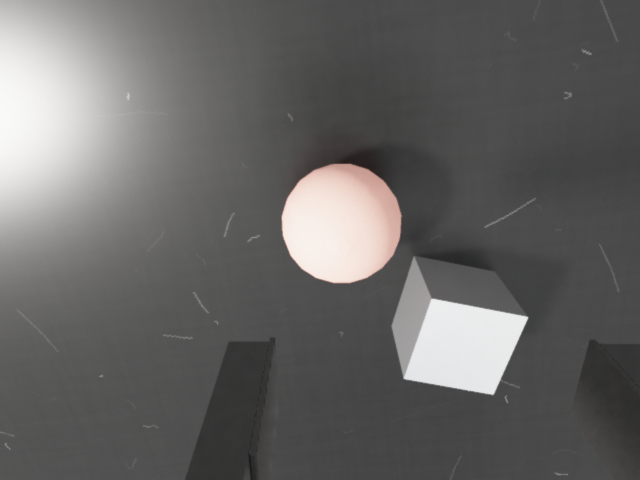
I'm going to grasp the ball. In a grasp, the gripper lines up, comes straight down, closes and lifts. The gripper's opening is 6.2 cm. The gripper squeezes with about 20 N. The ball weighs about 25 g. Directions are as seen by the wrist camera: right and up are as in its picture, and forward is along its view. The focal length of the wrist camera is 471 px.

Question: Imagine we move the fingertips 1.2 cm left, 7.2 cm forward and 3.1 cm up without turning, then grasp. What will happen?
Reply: It's held firmly, and lifts cleanly.
